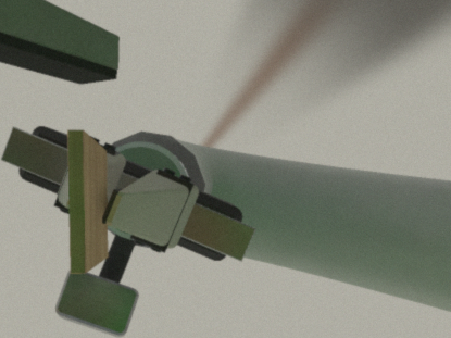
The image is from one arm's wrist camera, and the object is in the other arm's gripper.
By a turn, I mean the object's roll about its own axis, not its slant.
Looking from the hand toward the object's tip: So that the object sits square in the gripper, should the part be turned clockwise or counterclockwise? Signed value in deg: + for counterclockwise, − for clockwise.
+23

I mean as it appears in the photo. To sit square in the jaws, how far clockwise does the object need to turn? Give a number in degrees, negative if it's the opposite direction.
+23
